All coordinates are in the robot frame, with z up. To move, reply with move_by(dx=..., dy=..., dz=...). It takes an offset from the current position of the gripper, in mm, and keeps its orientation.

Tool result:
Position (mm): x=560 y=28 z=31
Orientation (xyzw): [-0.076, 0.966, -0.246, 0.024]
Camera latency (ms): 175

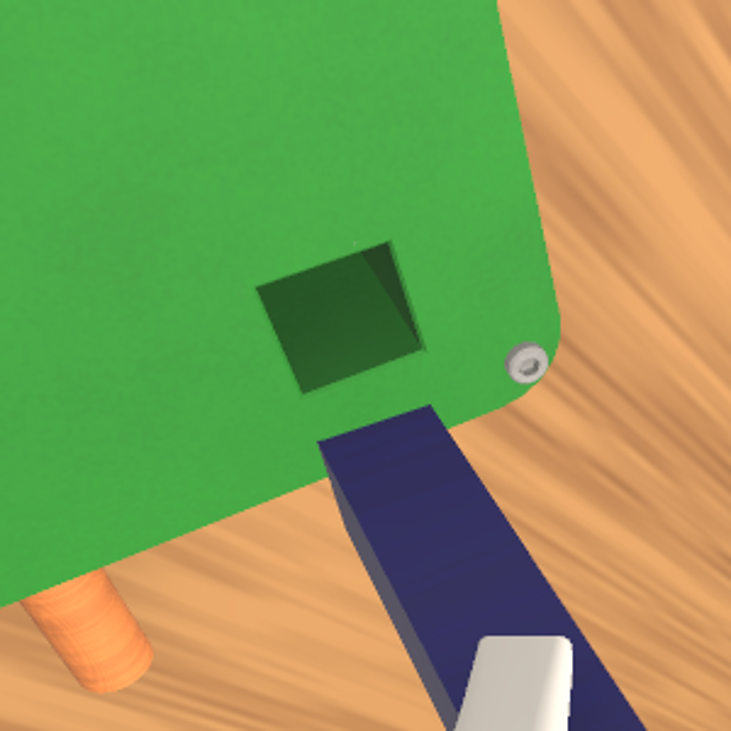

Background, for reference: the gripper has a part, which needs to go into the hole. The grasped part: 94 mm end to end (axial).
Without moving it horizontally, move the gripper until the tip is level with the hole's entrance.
move_by(dx=0, dy=0, dz=-9)
